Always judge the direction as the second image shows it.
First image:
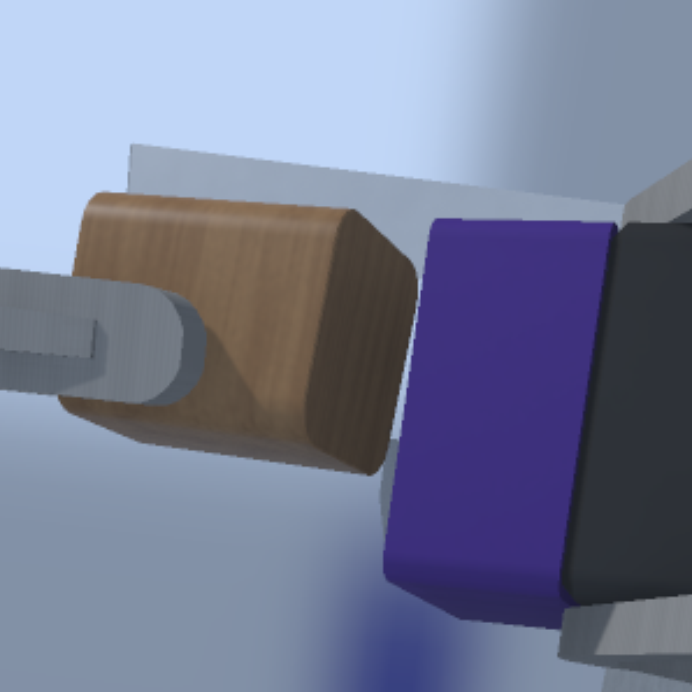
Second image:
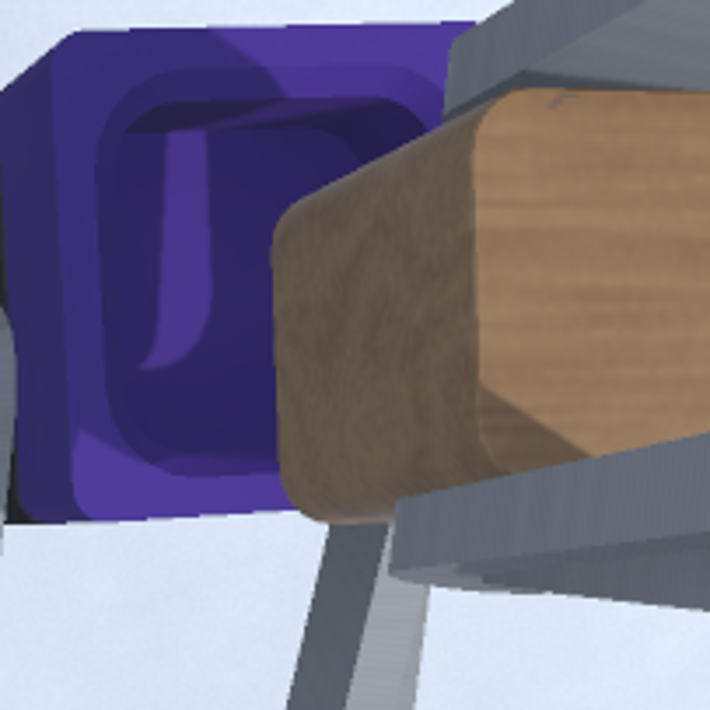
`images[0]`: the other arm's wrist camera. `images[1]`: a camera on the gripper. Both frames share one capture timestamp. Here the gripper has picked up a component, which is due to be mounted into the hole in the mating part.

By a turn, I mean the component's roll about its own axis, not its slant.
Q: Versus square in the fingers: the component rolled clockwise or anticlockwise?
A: Anticlockwise
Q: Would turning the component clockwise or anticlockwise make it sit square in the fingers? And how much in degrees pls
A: Clockwise, 9°
